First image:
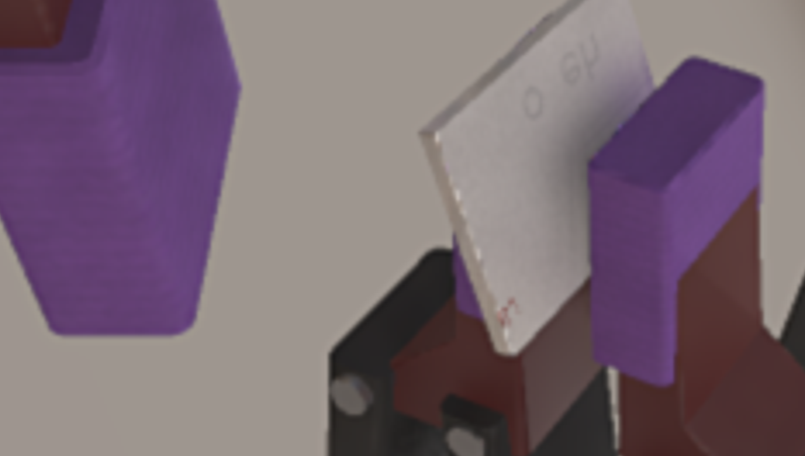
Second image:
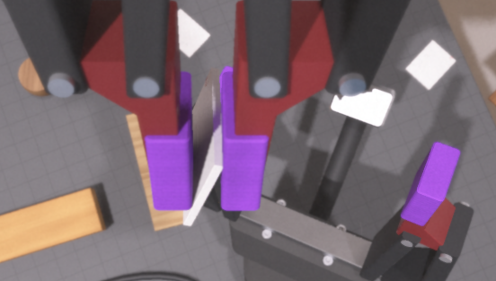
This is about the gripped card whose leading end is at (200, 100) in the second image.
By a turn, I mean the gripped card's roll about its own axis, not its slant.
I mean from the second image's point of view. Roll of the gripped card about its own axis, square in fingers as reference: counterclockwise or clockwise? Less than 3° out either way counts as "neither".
Clockwise
